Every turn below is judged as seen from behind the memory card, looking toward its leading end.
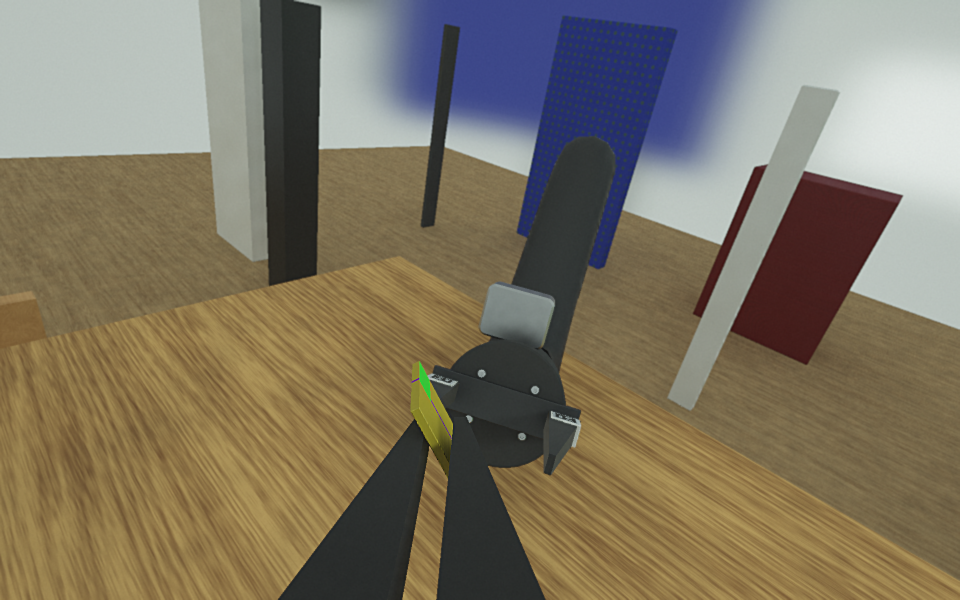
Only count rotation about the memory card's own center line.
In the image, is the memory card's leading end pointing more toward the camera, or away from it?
away
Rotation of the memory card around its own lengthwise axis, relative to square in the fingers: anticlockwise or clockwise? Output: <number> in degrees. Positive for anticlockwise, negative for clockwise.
26
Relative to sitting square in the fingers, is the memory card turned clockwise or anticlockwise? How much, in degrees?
anticlockwise, 26°
